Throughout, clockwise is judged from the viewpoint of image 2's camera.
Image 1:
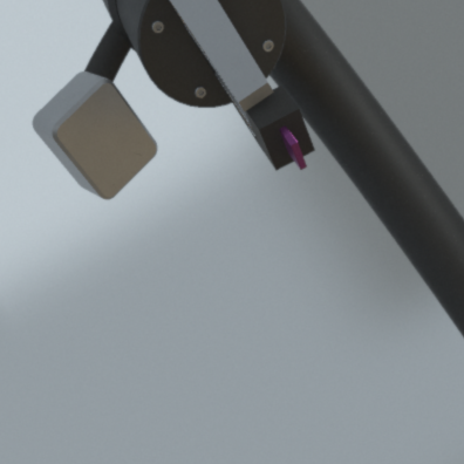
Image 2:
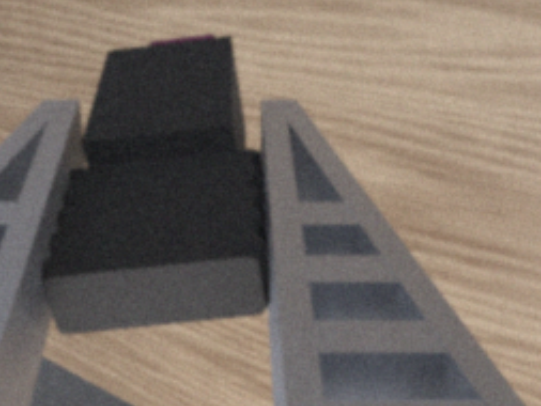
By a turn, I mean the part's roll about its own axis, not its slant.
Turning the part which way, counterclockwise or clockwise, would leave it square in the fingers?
Clockwise
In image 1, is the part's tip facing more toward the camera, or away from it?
Toward
